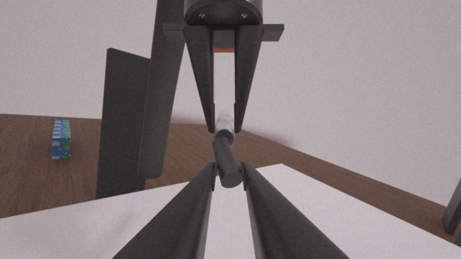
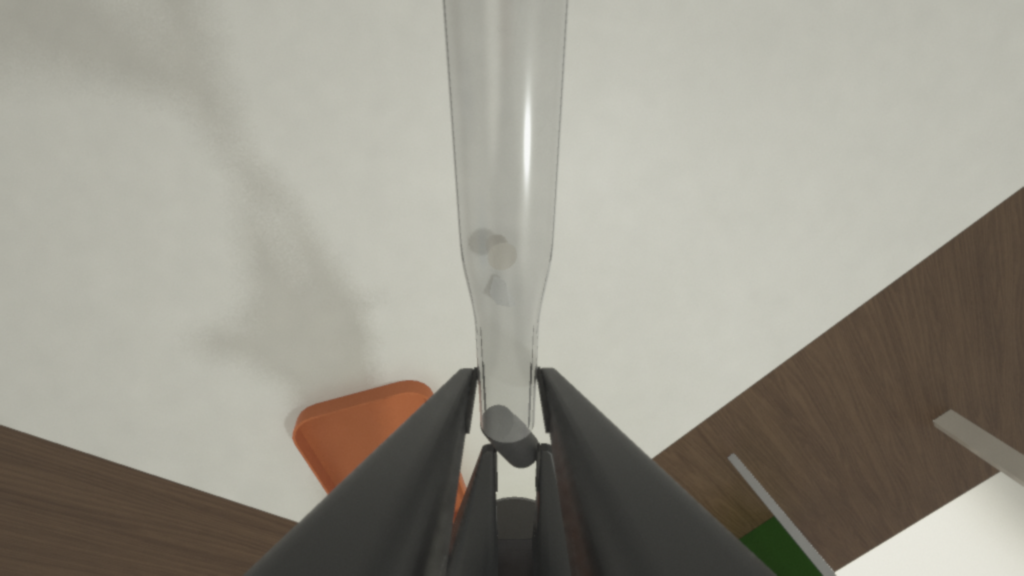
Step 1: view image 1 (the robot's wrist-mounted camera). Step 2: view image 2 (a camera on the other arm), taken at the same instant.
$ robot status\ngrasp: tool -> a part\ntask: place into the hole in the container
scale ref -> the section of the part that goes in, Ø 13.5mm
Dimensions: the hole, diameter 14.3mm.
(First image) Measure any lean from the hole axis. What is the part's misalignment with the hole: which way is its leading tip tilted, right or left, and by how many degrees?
Left, 18 degrees
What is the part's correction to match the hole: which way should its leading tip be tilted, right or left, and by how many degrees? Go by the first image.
Right, 18 degrees
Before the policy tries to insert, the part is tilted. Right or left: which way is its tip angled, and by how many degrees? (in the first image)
Left, 18 degrees
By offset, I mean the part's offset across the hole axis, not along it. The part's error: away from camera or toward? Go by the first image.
Away from the camera.
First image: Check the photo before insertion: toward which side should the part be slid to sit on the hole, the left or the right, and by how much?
The right, 3 mm
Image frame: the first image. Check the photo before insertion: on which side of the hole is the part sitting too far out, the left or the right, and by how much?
The left, 3 mm
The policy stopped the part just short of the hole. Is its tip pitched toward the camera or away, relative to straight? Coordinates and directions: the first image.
Its tip is pitched toward the camera.
